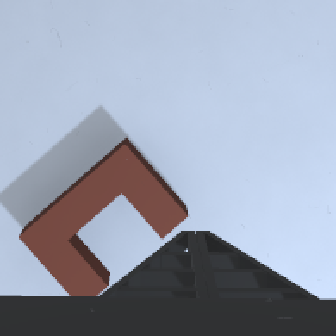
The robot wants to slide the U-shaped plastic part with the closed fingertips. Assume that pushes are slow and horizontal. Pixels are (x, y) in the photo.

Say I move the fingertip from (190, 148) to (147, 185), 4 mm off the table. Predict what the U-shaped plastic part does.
It slides along with almost no turn.
